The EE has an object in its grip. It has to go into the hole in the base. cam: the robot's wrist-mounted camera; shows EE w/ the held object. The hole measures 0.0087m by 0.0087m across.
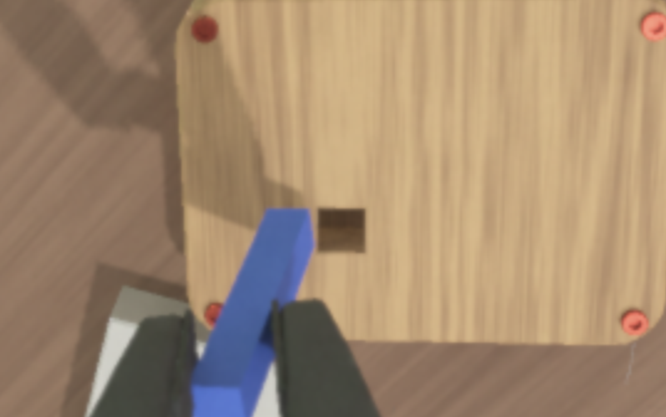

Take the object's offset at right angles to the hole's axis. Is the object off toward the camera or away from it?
toward

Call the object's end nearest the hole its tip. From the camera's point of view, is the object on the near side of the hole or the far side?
The near side.

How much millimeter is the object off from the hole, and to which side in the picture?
9 mm to the left

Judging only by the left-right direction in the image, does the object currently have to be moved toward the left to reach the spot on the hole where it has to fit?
No

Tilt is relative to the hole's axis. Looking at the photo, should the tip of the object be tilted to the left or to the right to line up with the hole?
To the left.

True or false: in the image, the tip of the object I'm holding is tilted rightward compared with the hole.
True

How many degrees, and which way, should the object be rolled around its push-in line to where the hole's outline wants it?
6° clockwise.

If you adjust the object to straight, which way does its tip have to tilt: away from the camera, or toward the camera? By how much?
Away from the camera, 9 degrees

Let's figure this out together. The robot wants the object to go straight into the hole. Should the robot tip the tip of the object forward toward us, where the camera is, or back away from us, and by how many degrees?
Back away from us, 9 degrees.
